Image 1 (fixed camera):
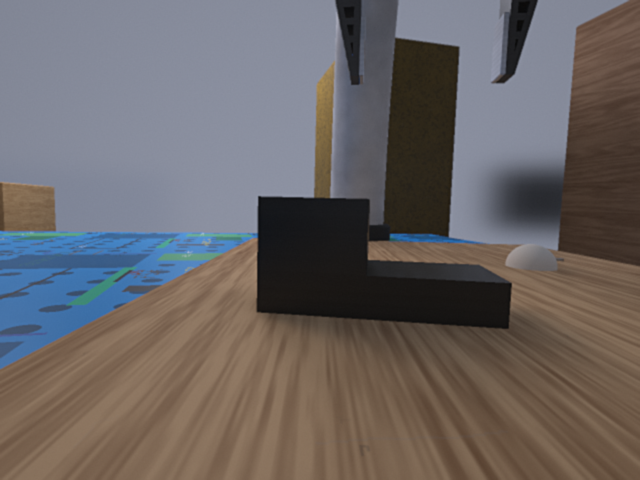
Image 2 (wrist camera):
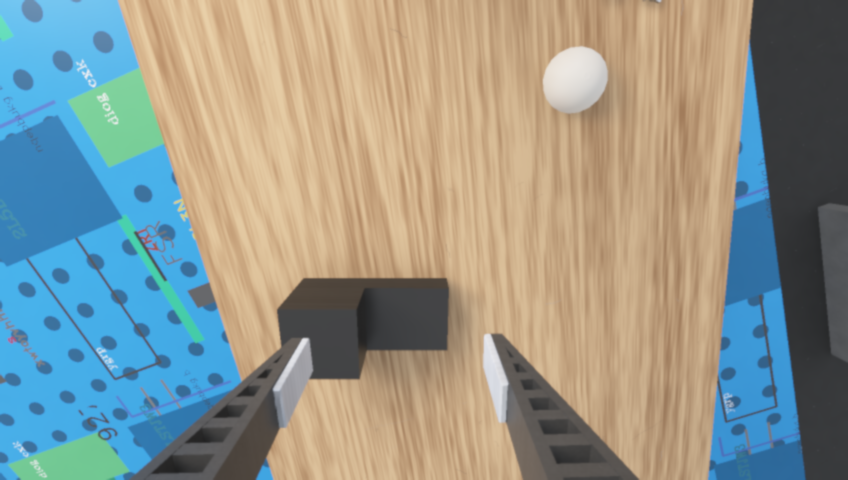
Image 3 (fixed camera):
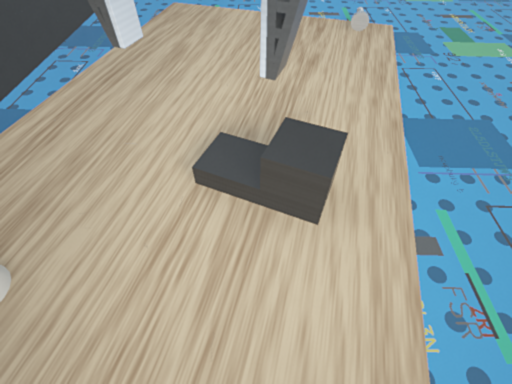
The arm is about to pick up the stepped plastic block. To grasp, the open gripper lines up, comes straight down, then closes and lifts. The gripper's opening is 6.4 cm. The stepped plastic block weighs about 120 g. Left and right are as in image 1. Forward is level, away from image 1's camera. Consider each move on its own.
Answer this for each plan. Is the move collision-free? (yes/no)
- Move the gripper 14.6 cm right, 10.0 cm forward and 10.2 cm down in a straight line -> no
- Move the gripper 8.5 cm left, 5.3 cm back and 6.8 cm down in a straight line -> no
